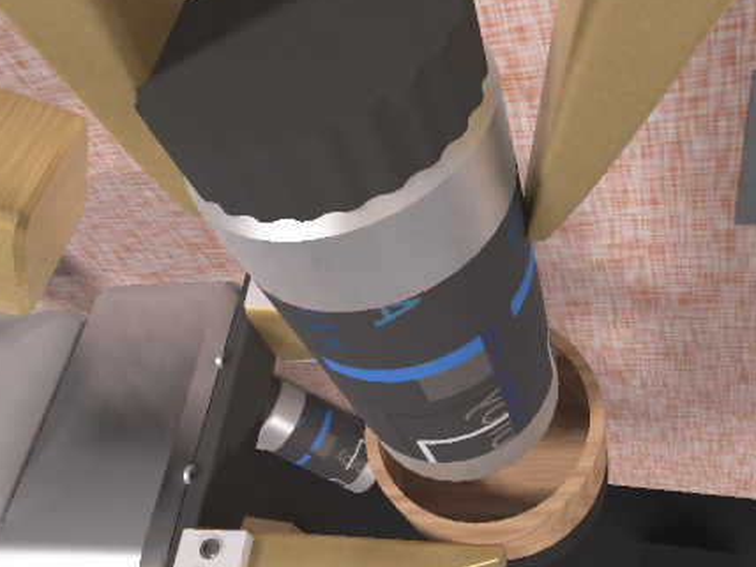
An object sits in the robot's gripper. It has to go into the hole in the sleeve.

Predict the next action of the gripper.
It's lined up and straight, so push it straight in.
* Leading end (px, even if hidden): (463, 391)
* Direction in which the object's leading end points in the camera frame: [0.25, 0.55, 0.80]
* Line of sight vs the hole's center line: 27°
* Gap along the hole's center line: 10.3 mm
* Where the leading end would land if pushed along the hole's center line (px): (471, 409)
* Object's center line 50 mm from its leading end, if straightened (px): (408, 271)
